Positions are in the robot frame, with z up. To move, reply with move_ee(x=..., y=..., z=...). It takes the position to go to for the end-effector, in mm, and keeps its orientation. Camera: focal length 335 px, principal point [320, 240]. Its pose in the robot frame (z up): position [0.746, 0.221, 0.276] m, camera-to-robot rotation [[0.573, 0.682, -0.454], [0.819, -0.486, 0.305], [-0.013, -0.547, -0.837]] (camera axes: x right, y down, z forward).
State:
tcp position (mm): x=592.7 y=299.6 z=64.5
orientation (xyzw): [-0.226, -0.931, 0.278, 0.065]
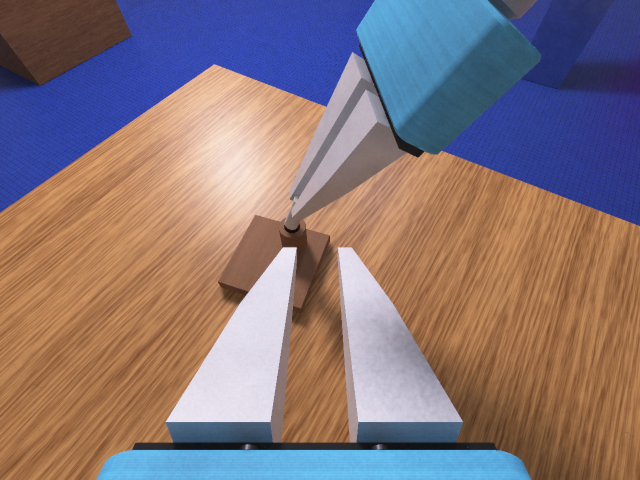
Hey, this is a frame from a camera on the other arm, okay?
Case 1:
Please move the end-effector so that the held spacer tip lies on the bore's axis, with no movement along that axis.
move_ee(x=593.3, y=300.0, z=64.5)
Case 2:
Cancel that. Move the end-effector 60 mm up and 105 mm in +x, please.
move_ee(x=697.7, y=299.6, z=124.5)
